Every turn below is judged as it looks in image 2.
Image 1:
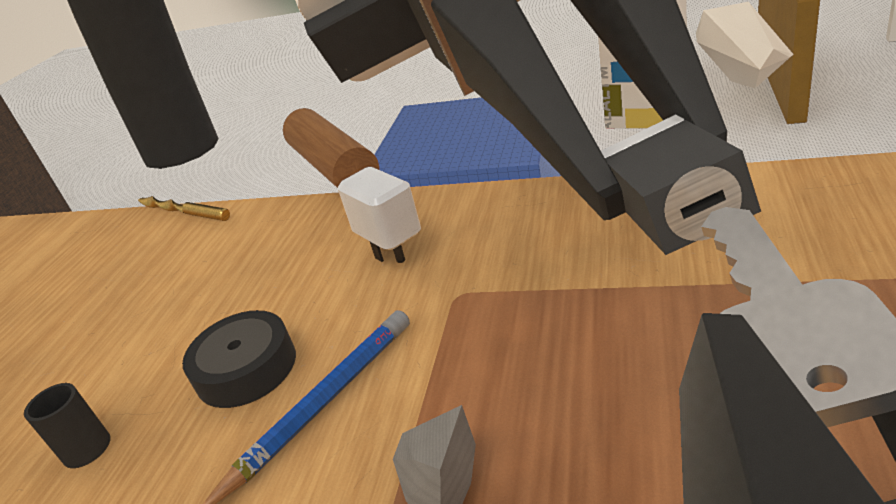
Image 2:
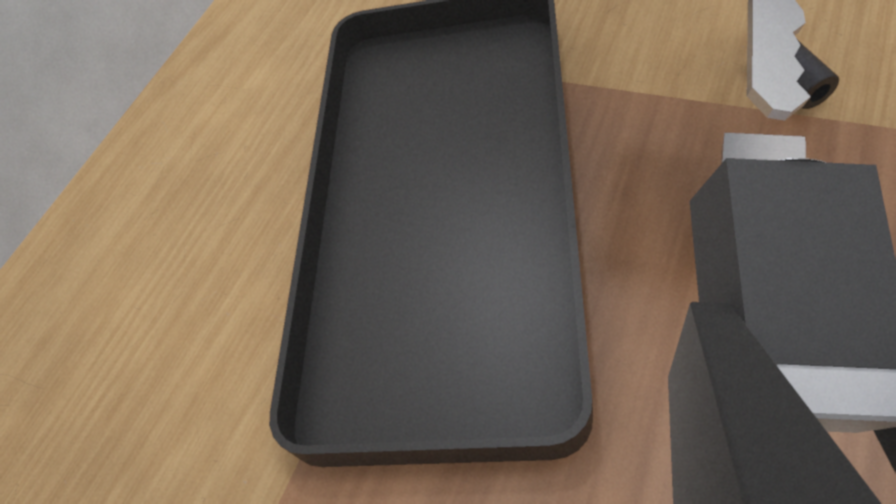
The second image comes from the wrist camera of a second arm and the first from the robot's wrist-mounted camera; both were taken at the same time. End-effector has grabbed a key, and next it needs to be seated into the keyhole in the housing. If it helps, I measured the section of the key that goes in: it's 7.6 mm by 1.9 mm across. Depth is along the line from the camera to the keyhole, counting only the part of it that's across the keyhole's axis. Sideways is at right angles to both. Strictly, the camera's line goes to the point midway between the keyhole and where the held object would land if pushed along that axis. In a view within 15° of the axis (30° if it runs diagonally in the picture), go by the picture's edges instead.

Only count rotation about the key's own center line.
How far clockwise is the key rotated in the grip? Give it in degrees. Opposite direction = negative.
27
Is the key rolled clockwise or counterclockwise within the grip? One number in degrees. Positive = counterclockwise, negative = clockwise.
-27
